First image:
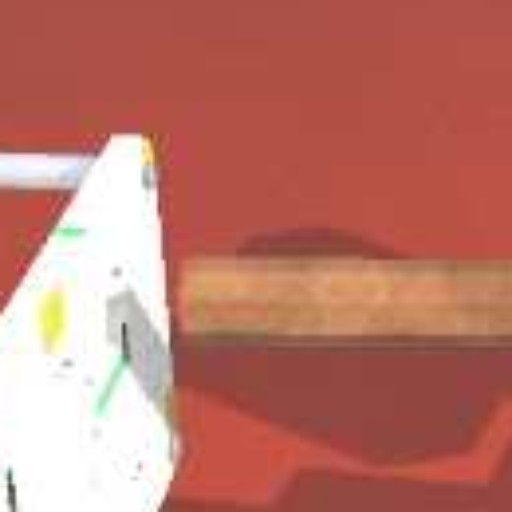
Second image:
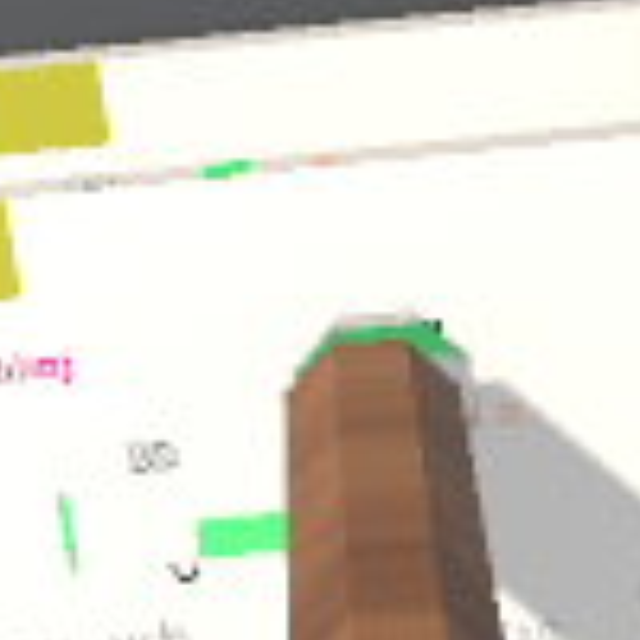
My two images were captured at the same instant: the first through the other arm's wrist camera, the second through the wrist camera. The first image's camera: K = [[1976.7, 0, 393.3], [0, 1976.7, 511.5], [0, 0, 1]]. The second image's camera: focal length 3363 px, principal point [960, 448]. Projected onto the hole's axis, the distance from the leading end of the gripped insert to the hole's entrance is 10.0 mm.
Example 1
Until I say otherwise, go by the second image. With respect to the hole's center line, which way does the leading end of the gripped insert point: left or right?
Left
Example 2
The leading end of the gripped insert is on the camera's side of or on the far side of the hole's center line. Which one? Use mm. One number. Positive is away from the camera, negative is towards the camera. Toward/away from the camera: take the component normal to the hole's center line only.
-2
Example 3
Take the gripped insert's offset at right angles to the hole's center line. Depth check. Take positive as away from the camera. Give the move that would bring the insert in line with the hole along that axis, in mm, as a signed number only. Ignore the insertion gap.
+2
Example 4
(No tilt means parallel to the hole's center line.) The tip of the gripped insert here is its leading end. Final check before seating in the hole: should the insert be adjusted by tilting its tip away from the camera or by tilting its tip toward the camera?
It should be adjusted by tilting its tip 2° toward the camera.
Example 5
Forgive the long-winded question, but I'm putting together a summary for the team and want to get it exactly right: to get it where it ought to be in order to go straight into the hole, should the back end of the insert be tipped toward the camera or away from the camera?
Away
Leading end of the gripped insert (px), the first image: [185, 302]
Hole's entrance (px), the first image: [116, 310]
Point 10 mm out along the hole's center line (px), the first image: [186, 313]
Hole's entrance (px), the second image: [388, 399]
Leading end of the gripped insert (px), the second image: [373, 423]
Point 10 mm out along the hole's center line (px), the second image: [377, 450]
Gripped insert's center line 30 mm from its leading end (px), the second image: [390, 598]
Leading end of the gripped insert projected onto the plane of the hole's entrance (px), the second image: [384, 374]
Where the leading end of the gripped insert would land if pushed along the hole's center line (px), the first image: [114, 298]
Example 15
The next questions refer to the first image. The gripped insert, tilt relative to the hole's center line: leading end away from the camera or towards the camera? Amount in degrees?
Towards, 5°
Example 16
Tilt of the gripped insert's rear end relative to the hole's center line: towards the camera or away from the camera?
Away
